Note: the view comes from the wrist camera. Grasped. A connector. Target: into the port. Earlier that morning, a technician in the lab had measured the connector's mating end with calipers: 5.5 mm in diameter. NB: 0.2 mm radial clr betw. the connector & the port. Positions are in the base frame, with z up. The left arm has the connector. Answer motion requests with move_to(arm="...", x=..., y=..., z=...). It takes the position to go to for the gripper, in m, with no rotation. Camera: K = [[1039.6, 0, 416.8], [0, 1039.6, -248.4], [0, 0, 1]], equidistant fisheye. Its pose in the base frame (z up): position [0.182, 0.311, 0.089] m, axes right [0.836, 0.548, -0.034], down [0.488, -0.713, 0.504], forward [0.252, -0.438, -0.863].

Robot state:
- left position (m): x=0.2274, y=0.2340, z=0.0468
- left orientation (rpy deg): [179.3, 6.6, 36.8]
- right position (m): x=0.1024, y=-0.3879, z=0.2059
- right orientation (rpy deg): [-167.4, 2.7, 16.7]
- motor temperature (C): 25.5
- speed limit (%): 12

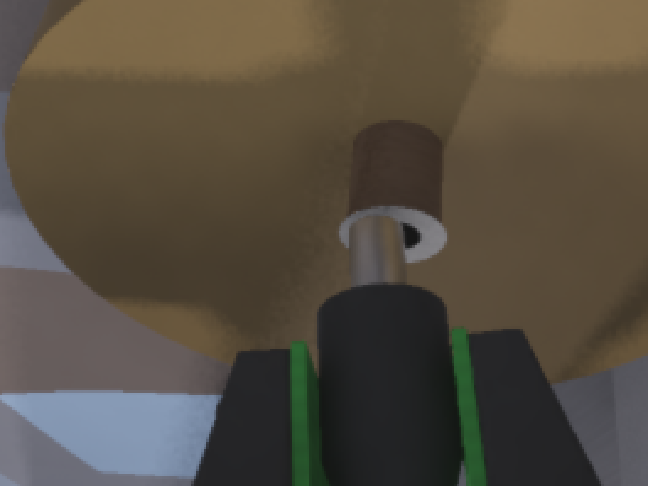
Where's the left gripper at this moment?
x=0.2274, y=0.2340, z=0.0468

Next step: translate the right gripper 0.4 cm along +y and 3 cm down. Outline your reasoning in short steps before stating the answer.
Now at x=0.1024, y=-0.3879, z=0.2059
Move by x=0.0000, y=0.0040, z=-0.0300
x: 0.1024 + 0.0000 = 0.1024
y: -0.3879 + 0.0040 = -0.3839
z: 0.2059 - 0.0300 = 0.1759
Final answer: move_to(arm="right", x=0.1024, y=-0.3839, z=0.1759)
